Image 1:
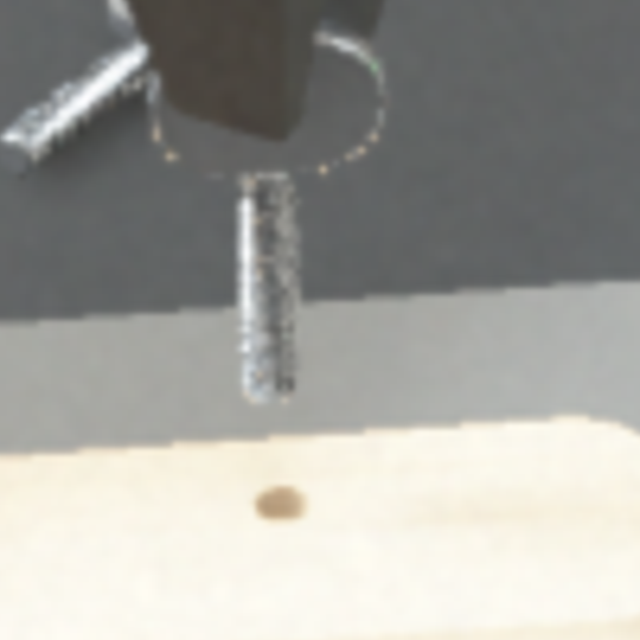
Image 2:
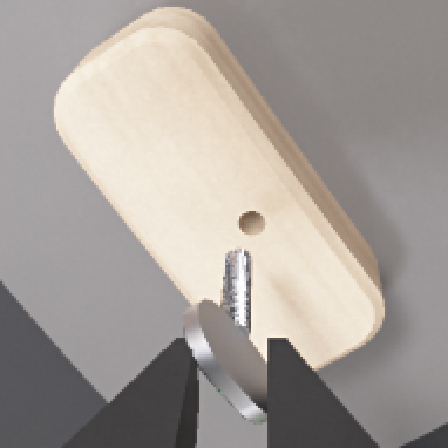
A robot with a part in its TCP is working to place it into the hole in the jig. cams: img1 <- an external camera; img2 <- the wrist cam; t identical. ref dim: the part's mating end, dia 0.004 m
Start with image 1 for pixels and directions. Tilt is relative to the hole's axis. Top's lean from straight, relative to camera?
2° away from the camera.
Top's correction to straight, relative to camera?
2° toward the camera.
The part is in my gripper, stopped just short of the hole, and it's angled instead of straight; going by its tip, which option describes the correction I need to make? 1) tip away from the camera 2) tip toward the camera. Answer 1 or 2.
1
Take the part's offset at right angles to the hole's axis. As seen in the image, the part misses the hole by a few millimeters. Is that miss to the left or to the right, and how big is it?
To the left, 1 mm
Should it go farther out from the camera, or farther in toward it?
Farther out from the camera, 1 mm.
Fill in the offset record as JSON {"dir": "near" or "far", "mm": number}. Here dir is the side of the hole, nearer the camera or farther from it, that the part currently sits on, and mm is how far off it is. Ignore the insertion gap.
{"dir": "near", "mm": 1}
